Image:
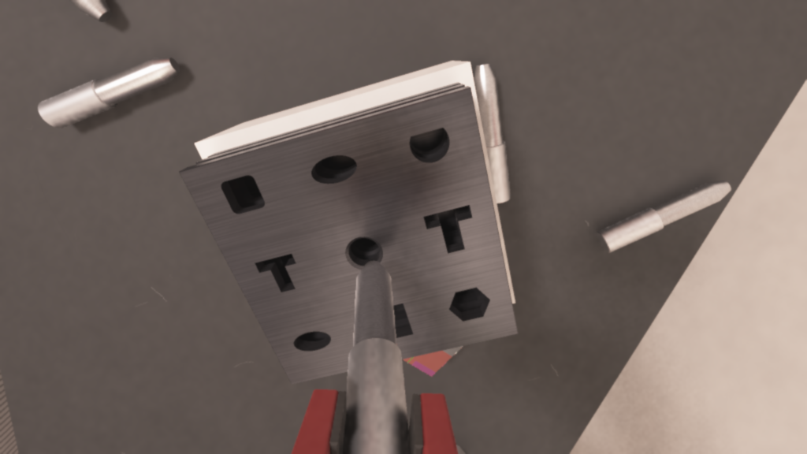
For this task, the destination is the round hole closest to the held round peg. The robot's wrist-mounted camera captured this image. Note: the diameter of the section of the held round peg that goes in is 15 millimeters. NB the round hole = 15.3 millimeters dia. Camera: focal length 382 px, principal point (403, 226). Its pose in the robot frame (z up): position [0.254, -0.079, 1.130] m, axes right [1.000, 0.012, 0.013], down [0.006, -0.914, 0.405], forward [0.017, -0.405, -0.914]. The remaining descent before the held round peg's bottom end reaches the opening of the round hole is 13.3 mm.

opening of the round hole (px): (364, 253)
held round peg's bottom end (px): (373, 268)
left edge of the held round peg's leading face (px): (363, 267)
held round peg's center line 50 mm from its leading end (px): (375, 356)
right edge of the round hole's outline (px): (380, 255)
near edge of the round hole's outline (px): (366, 239)
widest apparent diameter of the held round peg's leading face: 19 px
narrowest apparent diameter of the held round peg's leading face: 16 px
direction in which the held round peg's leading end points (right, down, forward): [-0.08, -0.49, 0.87]
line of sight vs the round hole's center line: 28 degrees
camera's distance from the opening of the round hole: 18.4 cm
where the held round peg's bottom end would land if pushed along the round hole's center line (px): (375, 254)
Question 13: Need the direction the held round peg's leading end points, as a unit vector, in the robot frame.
[-0.07, 0.10, -0.99]
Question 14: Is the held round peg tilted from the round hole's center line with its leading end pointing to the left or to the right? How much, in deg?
left, 5 degrees
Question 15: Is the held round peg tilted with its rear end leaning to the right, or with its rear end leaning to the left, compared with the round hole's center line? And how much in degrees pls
right, 5 degrees
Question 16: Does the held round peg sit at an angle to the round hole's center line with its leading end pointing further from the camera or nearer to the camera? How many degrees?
nearer, 5 degrees
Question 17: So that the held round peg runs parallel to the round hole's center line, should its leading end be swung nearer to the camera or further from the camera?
further
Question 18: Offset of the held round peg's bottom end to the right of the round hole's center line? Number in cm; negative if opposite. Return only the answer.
+0.5
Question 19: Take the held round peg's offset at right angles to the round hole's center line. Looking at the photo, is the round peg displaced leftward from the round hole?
No
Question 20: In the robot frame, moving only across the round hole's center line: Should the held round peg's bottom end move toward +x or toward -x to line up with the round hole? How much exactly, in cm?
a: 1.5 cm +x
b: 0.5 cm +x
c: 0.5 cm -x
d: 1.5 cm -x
c
